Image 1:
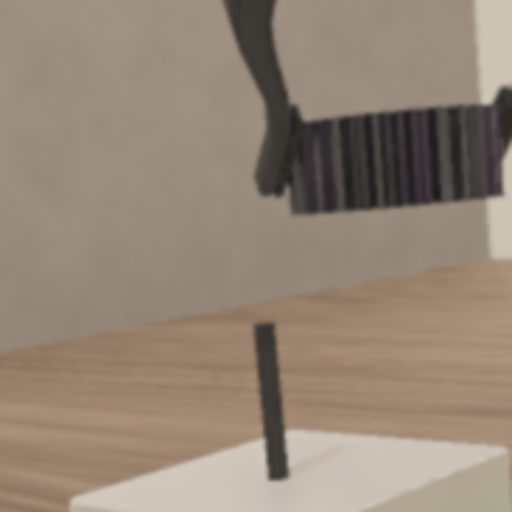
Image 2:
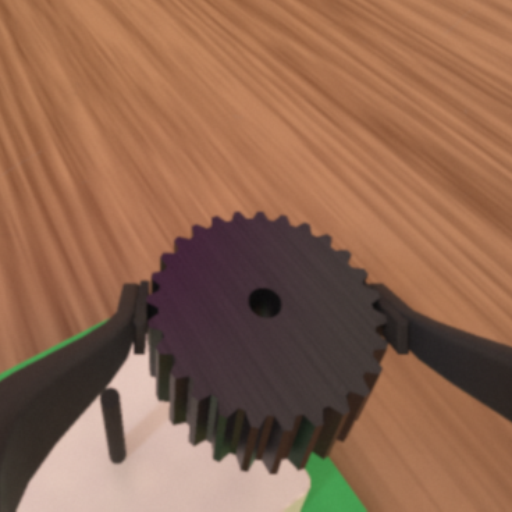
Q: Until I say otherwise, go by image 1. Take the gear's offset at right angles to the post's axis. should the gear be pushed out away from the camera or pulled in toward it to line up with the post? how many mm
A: pulled in toward the camera, 12 mm
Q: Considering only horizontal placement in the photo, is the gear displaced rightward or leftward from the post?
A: It's displaced rightward.
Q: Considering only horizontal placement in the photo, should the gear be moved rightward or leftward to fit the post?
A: It should be moved leftward.
